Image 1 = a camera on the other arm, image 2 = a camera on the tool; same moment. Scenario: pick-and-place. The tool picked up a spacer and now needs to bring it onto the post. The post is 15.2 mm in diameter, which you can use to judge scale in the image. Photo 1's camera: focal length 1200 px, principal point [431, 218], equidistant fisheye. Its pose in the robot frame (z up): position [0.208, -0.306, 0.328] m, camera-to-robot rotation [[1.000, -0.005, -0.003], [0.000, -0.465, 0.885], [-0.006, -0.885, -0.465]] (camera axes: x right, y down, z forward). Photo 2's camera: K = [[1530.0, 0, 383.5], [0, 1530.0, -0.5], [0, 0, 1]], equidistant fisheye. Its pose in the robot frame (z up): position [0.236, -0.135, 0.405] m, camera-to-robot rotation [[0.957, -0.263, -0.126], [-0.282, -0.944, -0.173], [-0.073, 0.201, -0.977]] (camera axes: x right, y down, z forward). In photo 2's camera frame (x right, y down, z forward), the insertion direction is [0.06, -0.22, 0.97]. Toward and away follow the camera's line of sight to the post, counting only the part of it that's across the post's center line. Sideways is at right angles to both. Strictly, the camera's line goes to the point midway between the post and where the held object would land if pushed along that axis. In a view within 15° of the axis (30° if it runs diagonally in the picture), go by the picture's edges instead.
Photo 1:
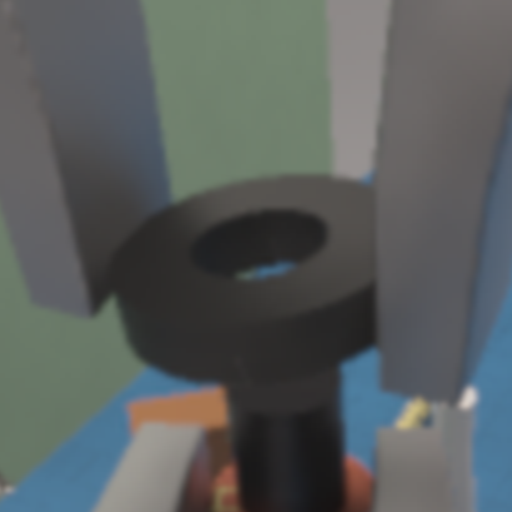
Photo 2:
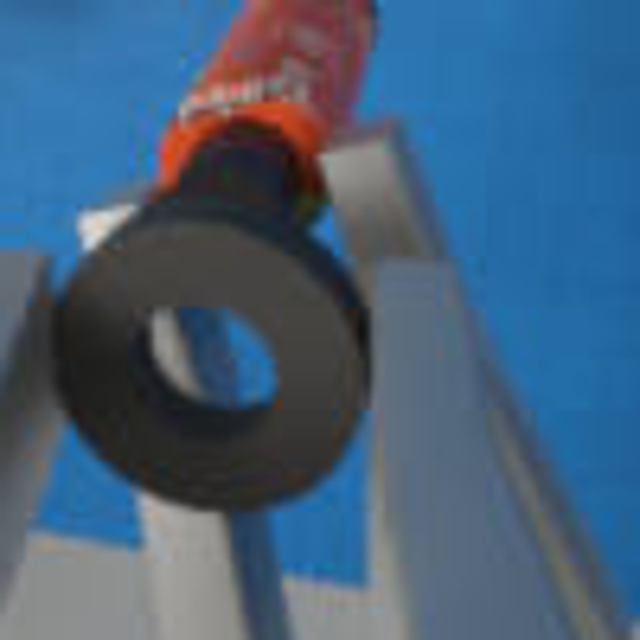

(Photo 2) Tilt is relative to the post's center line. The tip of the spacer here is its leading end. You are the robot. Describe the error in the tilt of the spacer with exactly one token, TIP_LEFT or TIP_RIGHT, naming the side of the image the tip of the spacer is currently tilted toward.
TIP_RIGHT

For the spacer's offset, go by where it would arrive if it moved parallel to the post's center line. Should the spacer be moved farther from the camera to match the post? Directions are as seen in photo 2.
No

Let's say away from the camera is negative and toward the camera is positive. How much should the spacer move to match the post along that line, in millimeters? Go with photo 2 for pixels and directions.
+5.3 mm

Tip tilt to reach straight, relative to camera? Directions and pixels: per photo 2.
2° away from the camera.

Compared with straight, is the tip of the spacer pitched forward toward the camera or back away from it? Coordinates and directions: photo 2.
The tip is pitched forward toward the camera.
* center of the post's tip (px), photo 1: [282, 378]
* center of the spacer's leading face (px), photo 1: [270, 301]
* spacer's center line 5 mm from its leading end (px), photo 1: [263, 263]
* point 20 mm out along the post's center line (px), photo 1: [271, 241]
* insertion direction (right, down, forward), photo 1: [0.00, 0.87, 0.49]
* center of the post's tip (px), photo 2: [220, 228]
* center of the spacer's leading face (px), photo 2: [221, 342]
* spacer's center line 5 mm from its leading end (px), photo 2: [209, 362]
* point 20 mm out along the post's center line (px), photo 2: [189, 298]
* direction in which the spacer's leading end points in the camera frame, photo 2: [0.16, -0.22, 0.96]
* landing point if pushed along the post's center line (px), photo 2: [243, 282]
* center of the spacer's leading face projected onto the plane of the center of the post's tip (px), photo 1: [280, 413]
